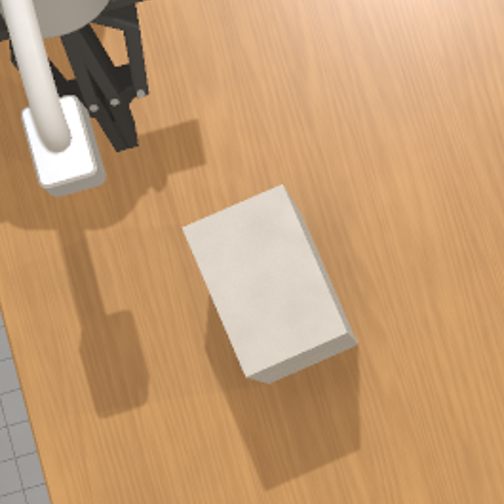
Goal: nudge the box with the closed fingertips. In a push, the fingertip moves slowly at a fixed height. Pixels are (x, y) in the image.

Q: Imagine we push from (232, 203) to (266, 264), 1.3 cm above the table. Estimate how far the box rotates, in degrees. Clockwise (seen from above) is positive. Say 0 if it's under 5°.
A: 0
